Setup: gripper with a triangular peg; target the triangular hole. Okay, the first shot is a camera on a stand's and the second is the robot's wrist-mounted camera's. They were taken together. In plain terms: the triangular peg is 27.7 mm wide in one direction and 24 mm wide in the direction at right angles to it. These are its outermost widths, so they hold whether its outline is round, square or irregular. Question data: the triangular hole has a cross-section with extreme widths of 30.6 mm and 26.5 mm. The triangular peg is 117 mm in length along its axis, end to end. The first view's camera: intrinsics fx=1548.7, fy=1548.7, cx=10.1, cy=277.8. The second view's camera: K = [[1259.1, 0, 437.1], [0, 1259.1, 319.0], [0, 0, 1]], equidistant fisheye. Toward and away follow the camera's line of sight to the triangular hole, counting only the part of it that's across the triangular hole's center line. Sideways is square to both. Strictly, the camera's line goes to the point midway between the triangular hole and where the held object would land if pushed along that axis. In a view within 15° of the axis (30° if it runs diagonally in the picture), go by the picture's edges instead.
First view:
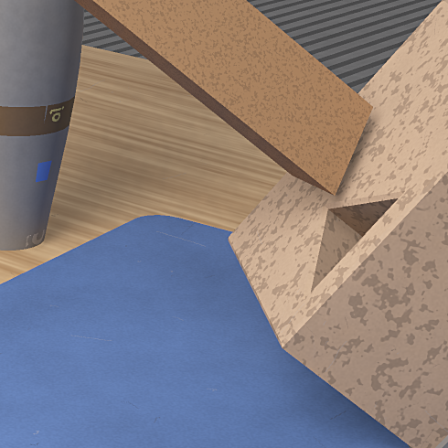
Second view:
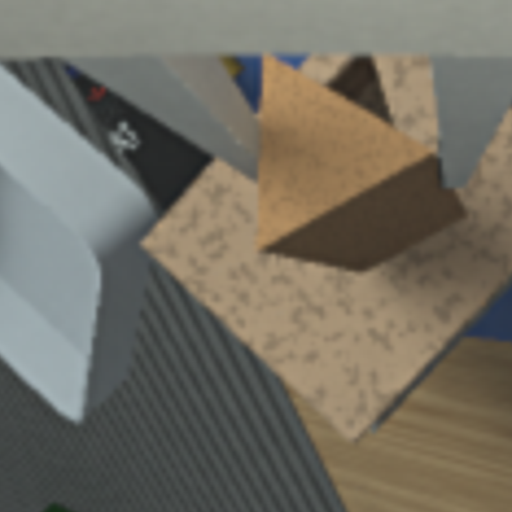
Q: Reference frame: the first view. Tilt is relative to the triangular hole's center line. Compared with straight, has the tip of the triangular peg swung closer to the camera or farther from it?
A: farther

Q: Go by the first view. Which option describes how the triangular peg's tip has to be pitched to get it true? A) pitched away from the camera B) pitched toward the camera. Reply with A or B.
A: B

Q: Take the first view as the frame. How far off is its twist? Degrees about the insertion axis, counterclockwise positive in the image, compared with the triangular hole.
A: +42

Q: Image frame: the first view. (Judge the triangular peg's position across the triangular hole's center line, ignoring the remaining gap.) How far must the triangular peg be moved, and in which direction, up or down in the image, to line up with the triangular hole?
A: 12 mm down

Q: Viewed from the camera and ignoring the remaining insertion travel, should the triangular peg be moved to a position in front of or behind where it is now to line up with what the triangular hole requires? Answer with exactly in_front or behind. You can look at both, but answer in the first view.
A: in_front
